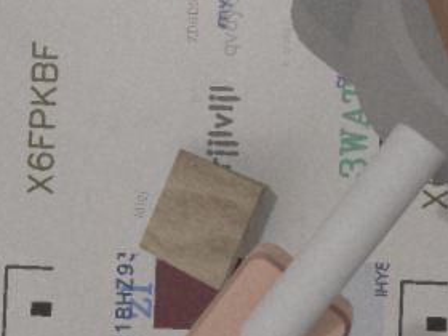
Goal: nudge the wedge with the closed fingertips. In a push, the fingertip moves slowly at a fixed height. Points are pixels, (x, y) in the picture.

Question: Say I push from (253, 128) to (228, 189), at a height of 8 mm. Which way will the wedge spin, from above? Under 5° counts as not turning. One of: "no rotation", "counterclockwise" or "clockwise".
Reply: no rotation

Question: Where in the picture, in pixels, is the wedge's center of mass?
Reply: (212, 222)

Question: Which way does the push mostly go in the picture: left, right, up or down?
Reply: down
